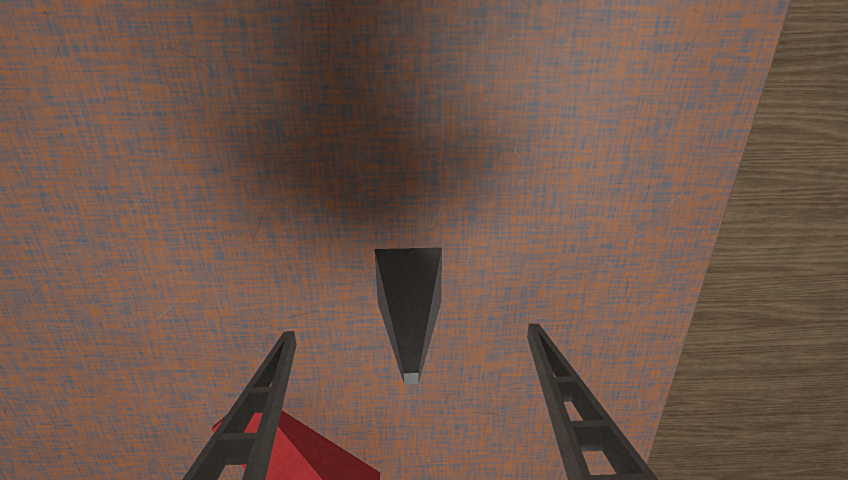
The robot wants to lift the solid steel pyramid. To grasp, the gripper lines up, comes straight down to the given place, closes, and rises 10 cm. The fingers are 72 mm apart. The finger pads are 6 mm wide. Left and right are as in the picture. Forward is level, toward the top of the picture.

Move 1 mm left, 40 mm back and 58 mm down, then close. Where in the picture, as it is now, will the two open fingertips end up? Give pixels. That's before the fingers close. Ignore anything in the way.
(327, 322) and (491, 317)

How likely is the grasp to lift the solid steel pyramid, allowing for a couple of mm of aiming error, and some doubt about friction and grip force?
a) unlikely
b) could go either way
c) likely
b

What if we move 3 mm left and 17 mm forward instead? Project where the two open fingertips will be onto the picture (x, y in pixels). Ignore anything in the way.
(278, 292) and (523, 285)

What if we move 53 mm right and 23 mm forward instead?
(470, 273) and (715, 266)

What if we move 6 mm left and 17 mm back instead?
(282, 379) and (504, 372)

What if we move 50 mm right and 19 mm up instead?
(463, 379) and (716, 370)
